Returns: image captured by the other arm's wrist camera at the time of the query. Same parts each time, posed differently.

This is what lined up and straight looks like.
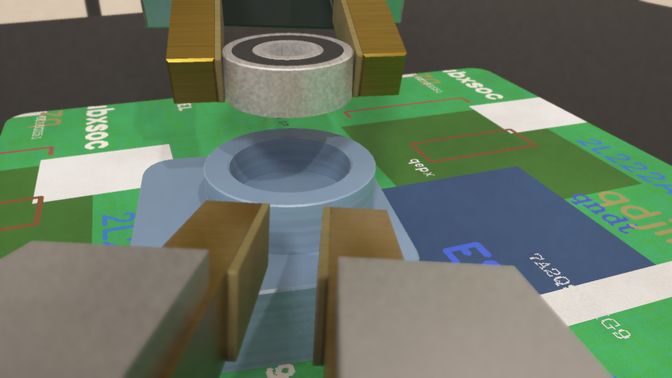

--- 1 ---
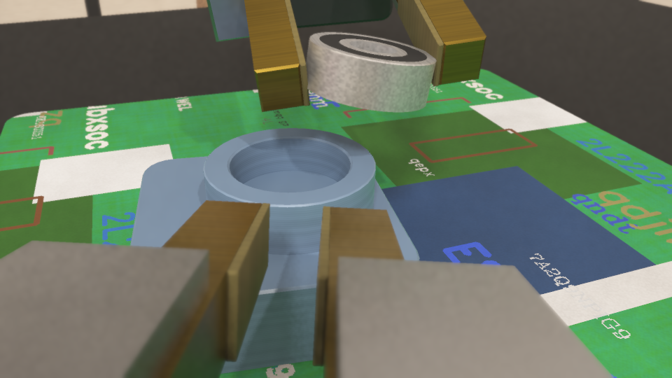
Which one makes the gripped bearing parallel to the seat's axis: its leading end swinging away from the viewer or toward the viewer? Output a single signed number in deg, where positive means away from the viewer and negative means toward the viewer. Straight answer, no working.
4.4

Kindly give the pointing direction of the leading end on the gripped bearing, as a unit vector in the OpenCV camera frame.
[-0.16, 0.90, 0.41]
